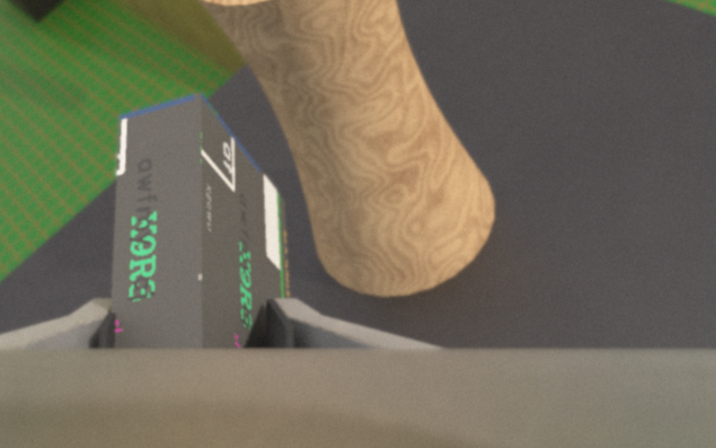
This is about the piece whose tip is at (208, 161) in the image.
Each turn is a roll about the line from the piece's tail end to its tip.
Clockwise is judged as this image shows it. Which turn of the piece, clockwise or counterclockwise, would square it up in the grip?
Clockwise
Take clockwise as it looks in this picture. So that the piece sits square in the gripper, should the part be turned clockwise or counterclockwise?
Clockwise
